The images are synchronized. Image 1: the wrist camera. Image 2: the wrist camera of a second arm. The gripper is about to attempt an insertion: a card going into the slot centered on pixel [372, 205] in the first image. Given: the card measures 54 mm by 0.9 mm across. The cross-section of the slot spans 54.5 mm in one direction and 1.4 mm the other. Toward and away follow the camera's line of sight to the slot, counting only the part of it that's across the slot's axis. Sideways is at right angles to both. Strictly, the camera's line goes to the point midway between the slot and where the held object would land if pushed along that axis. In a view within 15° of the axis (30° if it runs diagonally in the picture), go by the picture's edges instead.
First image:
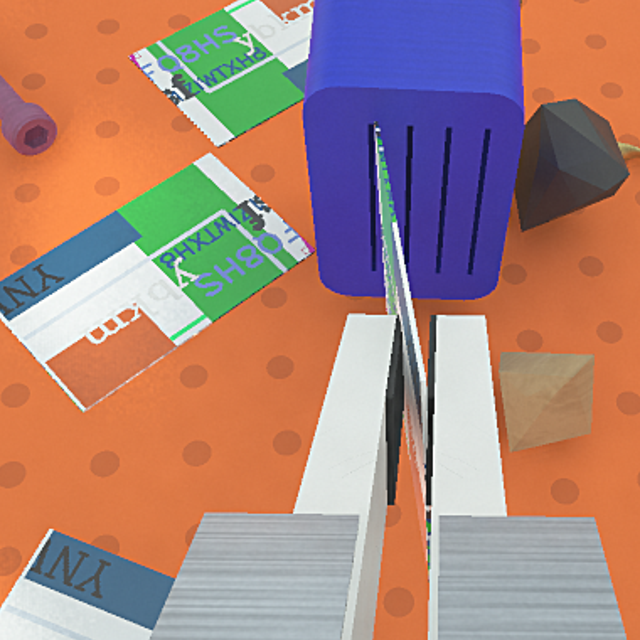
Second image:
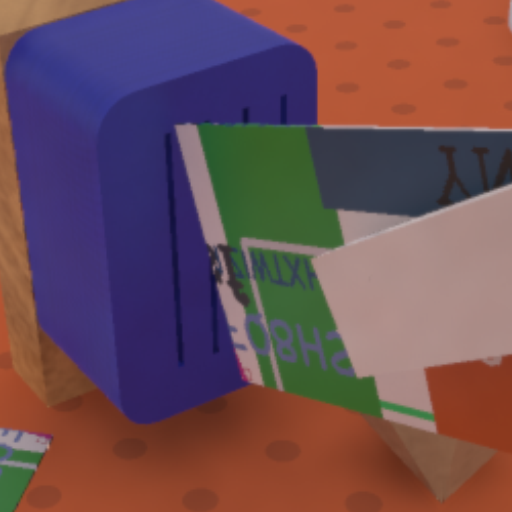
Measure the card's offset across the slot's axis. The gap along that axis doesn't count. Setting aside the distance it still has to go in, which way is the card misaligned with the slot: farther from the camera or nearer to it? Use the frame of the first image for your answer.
Nearer

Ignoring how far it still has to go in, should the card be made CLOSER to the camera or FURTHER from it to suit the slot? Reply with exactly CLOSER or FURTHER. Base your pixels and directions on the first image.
FURTHER

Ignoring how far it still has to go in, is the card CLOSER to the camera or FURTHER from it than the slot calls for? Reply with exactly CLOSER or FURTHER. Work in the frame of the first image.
CLOSER

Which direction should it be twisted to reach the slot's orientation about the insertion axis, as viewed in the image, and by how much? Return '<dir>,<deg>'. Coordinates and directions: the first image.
clockwise,3

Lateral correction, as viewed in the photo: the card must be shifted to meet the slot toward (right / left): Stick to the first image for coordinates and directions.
Left

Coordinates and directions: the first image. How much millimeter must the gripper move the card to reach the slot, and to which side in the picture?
3 mm to the left

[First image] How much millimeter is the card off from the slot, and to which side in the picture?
3 mm to the right

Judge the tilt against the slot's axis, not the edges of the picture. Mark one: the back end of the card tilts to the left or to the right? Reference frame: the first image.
right

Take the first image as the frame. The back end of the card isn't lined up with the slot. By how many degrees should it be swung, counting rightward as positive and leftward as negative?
-7°

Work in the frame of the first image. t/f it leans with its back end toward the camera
true

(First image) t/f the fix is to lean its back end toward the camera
false
